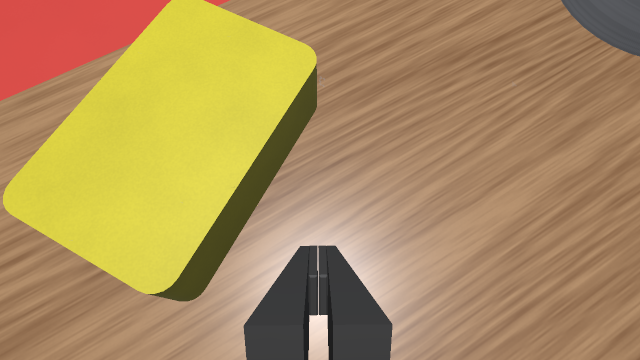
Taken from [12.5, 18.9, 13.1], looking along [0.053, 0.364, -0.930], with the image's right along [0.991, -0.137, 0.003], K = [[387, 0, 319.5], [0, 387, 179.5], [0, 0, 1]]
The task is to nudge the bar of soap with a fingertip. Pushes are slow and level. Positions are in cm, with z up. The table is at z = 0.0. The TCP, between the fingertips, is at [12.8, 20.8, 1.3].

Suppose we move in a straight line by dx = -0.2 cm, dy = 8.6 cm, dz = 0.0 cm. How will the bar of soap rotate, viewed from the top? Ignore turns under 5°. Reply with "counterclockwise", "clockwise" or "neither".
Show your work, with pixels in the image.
The push goes from [318, 263] to [282, 39].
In the image, it goes mostly up.
The center of mass is at [185, 141].
The push's line passes right of the center of mass.
Pushing up, right of the center of mass, turns it counterclockwise.
Answer: counterclockwise
